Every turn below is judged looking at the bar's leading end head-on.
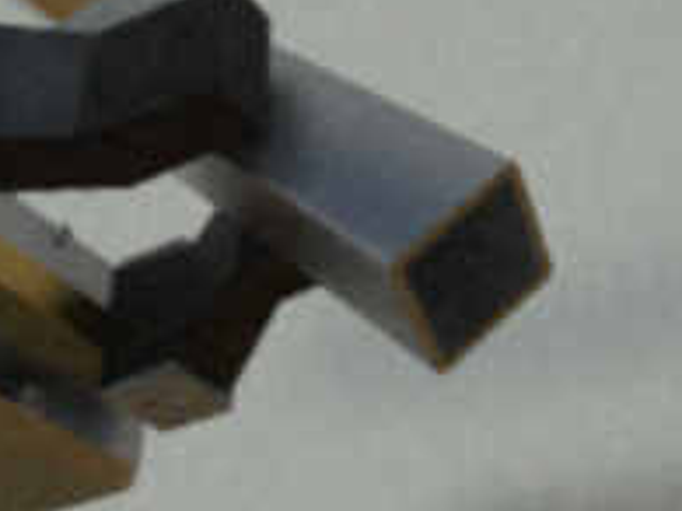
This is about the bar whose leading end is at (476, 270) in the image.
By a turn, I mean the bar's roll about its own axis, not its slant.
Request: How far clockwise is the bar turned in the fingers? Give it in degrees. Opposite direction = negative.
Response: 16
